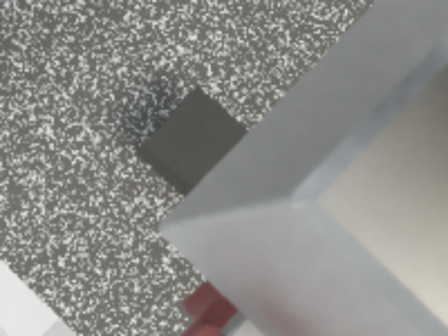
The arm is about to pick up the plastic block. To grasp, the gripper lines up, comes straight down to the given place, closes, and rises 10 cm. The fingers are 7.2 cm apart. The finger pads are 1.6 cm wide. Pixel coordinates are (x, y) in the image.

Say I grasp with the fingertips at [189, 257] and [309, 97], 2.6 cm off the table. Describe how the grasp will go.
The fingers miss it, and close on air.
